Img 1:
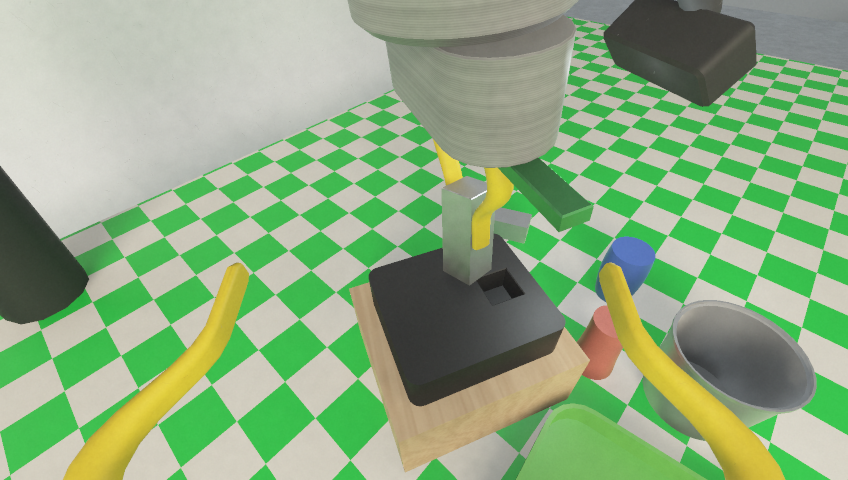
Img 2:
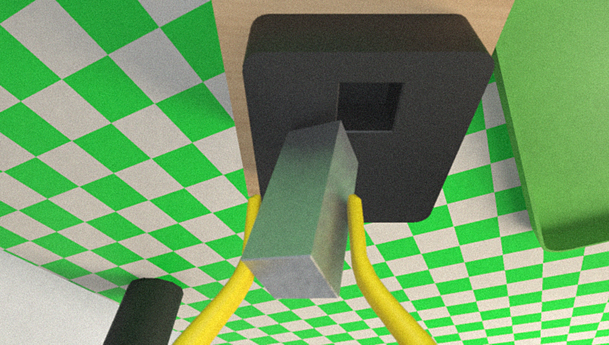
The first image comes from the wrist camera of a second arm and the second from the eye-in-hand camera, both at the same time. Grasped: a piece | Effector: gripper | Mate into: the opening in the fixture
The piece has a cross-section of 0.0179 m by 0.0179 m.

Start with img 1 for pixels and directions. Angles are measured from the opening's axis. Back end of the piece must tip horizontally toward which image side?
Right

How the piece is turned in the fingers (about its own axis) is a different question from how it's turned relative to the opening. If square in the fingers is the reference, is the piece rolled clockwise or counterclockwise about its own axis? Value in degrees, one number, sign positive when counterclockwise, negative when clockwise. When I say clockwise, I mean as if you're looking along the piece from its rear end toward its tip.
23

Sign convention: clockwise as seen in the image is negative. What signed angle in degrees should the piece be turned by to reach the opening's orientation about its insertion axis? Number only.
-23

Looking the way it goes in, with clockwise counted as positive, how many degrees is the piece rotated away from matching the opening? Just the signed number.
-23

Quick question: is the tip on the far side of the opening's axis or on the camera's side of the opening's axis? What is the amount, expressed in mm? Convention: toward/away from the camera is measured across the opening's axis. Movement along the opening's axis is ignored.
Far side, 4 mm

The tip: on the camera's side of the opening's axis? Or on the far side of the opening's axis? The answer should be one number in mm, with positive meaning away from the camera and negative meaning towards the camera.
4

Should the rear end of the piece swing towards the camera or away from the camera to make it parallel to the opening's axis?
Towards

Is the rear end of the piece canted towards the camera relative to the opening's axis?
No

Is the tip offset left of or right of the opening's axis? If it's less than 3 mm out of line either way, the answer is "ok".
Left

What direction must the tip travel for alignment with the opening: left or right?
Right

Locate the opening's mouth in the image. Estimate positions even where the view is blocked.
(499, 285)

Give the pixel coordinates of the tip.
(467, 270)

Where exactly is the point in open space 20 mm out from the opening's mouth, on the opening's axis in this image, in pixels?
(504, 260)

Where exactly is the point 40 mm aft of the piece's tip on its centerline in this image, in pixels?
(468, 203)

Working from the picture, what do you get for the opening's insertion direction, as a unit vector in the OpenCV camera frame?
[0.02, 0.71, 0.71]

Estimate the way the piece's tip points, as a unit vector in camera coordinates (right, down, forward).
[0.05, 0.84, 0.54]

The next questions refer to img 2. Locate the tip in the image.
(324, 146)

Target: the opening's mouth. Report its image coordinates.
(367, 109)

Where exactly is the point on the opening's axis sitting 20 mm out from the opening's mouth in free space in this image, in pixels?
(376, 155)

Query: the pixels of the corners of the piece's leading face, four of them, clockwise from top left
(288, 131), (340, 119), (358, 162), (309, 170)

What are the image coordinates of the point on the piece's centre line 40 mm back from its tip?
(298, 249)

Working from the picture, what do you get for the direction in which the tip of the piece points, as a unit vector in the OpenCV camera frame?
[0.20, -0.69, 0.70]

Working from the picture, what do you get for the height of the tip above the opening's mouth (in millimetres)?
4 mm

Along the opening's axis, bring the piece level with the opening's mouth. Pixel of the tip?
(323, 139)

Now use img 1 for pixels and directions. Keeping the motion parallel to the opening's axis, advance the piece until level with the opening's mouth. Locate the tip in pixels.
(466, 275)

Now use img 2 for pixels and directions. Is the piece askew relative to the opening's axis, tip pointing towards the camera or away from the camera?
Away

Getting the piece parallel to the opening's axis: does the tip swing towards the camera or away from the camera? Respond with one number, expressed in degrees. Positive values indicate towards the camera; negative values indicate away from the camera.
5
